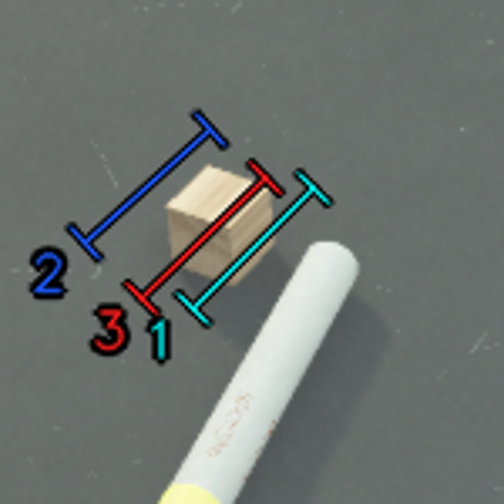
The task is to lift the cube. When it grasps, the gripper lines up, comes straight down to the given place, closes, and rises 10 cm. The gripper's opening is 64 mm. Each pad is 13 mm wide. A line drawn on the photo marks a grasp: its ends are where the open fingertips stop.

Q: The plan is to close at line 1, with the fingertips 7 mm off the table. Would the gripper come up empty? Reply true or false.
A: false
